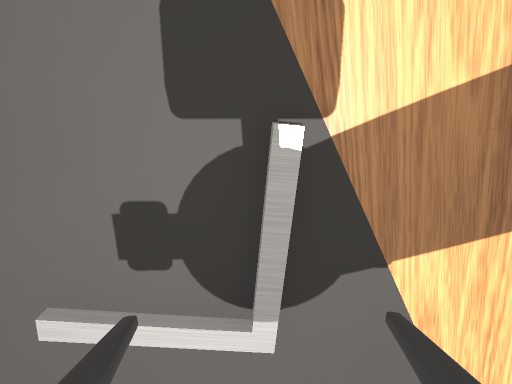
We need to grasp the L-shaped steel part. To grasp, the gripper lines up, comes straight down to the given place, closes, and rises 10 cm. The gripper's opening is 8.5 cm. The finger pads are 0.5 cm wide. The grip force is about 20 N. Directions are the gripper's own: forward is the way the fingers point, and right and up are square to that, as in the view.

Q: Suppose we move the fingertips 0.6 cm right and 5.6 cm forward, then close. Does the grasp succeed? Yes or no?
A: Yes
